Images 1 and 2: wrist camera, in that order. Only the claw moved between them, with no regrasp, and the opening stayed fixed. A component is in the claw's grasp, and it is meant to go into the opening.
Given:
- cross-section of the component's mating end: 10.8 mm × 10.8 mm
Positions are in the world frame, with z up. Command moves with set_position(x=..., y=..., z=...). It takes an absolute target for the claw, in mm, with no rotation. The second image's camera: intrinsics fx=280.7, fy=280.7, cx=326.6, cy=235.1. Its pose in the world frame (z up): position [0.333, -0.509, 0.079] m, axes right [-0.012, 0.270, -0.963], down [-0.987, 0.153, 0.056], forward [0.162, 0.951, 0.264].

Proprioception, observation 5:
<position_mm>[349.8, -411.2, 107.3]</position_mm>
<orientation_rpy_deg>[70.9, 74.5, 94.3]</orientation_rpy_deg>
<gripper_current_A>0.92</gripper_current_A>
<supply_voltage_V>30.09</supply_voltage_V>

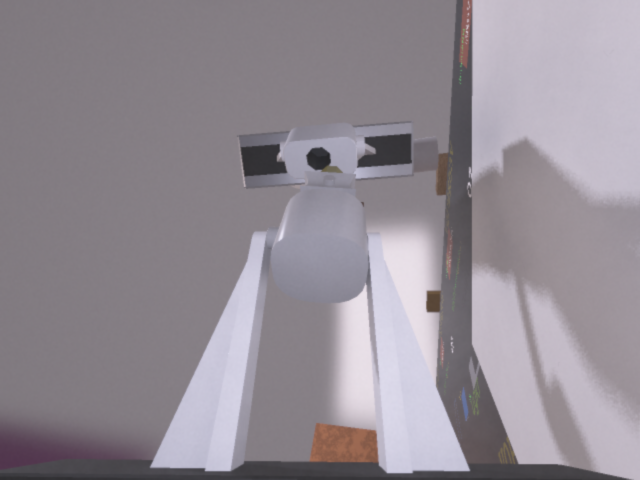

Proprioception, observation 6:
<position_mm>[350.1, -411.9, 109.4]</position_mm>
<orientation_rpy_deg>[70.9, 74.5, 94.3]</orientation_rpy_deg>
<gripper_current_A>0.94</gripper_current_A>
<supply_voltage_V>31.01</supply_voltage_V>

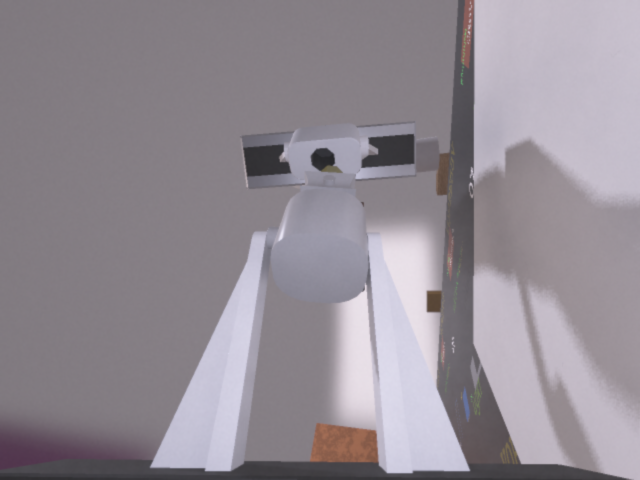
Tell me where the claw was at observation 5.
[349.8, -411.2, 107.3]

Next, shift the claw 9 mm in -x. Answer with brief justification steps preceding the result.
Now at [350.1, -411.9, 109.4]
Move by [-9.0, 0.0, 0.0]
x: 350.1 - 9.0 = 341.1
y: -411.9 + 0.0 = -411.9
z: 109.4 + 0.0 = 109.4
Answer: set_position(x=341.1, y=-411.9, z=109.4)
